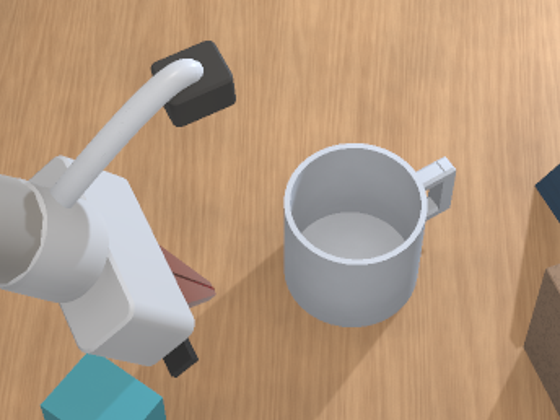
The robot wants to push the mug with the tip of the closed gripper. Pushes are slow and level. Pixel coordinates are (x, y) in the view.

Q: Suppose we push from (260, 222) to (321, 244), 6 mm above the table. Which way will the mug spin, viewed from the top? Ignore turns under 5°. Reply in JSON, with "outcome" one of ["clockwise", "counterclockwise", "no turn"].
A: {"outcome": "no turn"}
